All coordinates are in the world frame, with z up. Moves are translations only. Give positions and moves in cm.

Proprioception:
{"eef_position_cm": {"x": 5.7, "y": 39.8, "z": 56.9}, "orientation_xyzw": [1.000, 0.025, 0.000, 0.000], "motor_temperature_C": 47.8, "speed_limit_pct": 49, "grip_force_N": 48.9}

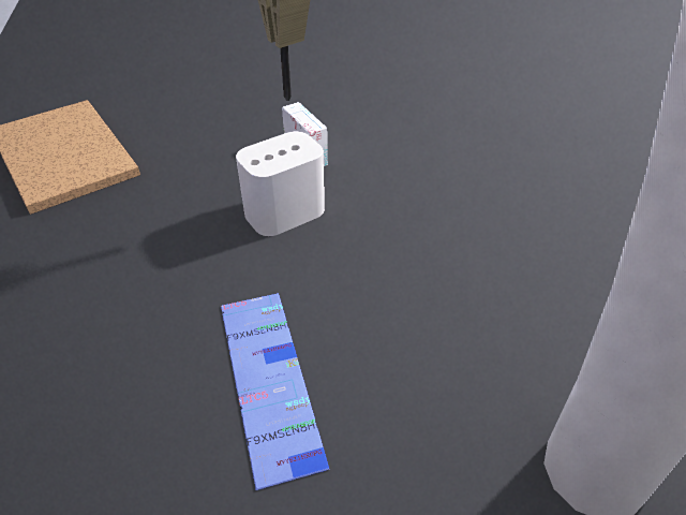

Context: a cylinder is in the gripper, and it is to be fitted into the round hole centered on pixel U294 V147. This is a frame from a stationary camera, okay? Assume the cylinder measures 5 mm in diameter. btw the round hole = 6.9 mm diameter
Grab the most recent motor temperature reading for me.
47.8 C
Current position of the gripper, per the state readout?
{"x": 5.7, "y": 39.8, "z": 56.9}
